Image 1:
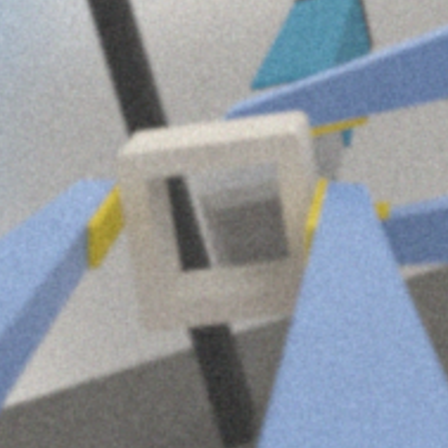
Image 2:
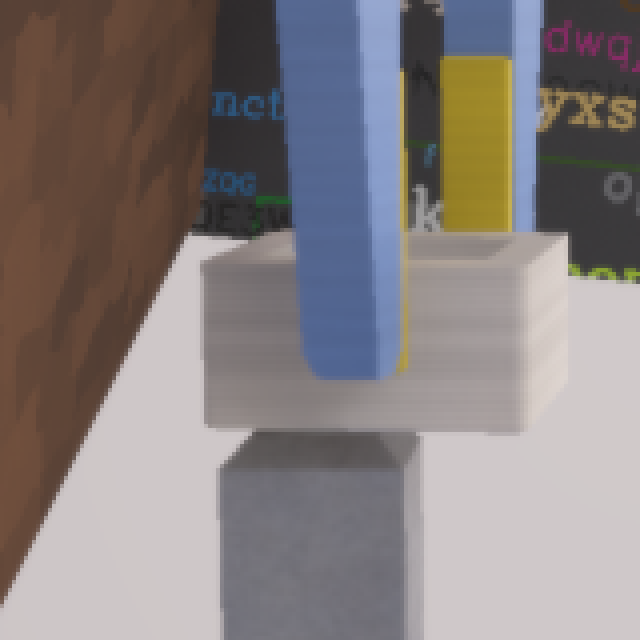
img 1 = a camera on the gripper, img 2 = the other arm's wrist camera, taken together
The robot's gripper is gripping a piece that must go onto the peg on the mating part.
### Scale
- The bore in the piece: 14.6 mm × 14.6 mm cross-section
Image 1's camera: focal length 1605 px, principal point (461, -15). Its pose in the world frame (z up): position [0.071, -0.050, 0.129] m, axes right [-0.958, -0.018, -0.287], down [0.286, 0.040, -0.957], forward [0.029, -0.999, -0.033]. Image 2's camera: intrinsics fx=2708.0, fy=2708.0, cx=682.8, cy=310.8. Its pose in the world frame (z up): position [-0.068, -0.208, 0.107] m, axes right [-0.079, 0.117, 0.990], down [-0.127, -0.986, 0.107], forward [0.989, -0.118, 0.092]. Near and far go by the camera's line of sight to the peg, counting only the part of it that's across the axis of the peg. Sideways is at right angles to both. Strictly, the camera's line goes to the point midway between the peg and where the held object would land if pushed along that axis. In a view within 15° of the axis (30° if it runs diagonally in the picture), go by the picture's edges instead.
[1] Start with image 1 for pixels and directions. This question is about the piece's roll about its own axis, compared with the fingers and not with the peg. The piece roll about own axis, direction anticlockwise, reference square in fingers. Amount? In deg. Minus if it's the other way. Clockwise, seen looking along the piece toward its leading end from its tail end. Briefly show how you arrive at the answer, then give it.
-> Across its leading end, its midline runs from (145, 217) to (319, 194)
Square in the fingers, that would run from (144, 205) to (320, 207)
So it's rolled about 8° anticlockwise
So: +8
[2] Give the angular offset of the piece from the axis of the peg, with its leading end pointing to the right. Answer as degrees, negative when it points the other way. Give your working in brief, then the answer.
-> Leading end at (232, 206)
10 mm back along its center line: (221, 231)
If it were straight, that would be at (221, 231)
The difference has a component of 0.0 px to the left
At about 8.96 px/mm, that's 0.0 / 8.96 = 0.0 mm
Its tail end leans asin(0.0 / 10) = 0° that way
So: 0
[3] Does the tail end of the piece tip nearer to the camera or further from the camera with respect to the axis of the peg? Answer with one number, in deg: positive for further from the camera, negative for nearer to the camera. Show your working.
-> If it were straight, the piece would be seen about 18° from end-on
It's seen about 18° from end-on
Its tail end leans 18 - 18 = 0°
So: 0
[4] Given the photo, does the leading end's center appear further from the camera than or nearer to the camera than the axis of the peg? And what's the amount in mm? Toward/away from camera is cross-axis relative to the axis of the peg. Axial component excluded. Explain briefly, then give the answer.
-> Image 1: leading end at (232, 206), peg at (256, 236)
Image 2: leading end at (395, 405), peg at (322, 426)
Let g be the gap along the axis, d the offset away from image 1's camera, and s the offset to the right in image 1
s ≈ -4.0 mm
In image 1 it looks -2.4 mm out along the axis: 0.32 g + 0.95 d + 0.03 s = -2.4
In image 2 it looks 1.3 mm out along the axis: 0.99 g + 0.11 d - 0.13 s = 1.3
Solving: g = 1.1 mm, d = -2.8 mm
So: 2.8 mm nearer
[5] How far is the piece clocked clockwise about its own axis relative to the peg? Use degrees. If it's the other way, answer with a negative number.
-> +5
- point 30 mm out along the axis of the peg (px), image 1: (223, 327)
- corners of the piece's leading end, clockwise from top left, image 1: (131, 132), (306, 109), (331, 278), (159, 300)
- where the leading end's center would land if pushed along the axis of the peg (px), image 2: (395, 421)
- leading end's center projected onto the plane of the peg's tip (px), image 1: (233, 203)
